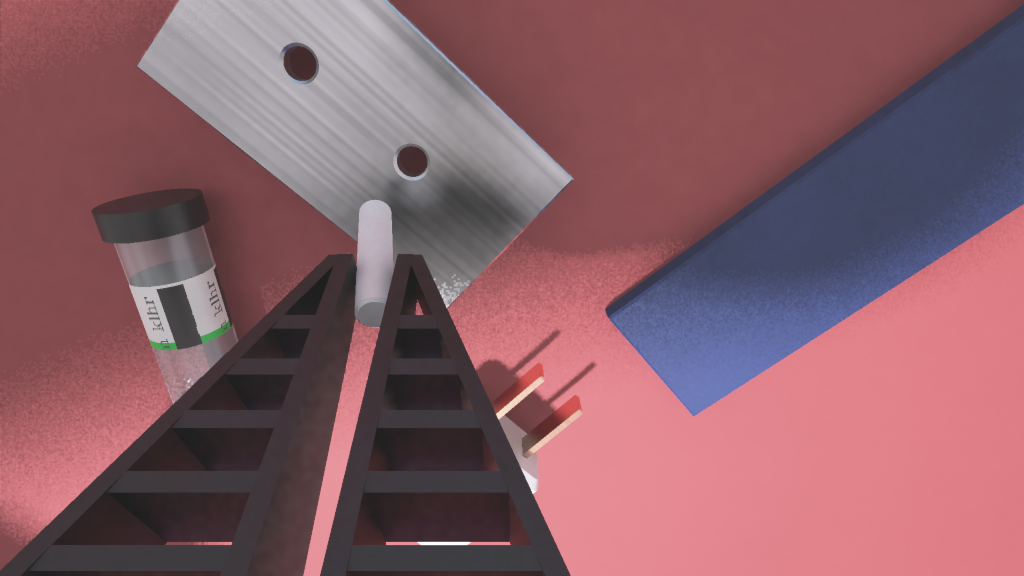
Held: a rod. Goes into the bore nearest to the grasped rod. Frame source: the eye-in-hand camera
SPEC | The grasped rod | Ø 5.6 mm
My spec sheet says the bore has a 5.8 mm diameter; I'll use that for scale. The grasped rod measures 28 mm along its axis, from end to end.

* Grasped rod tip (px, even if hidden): [375, 212]
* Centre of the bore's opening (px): [411, 162]
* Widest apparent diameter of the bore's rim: 32 px
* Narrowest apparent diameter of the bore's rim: 30 px
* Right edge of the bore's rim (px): [427, 162]
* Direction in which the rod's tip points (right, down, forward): [-0.18, -0.60, 0.78]
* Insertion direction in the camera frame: [-0.02, -0.39, 0.92]
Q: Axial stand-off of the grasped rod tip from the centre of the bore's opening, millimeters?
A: Can't tell exactly when looking along the axis: about 4 to 16 mm. A look from the side would help.
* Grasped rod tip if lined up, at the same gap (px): [403, 173]
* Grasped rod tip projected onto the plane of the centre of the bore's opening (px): [385, 198]
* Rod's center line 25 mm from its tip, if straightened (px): [338, 262]
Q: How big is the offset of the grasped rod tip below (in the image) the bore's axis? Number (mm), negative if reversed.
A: +7
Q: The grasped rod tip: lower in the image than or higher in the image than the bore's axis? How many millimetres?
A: Lower, 7 mm
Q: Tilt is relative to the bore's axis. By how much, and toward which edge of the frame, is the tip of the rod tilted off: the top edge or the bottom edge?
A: 15° toward the top edge
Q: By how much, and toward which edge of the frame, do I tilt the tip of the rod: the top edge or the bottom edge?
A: 15° toward the bottom edge
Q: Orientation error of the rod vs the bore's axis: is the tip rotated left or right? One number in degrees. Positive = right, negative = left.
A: -10
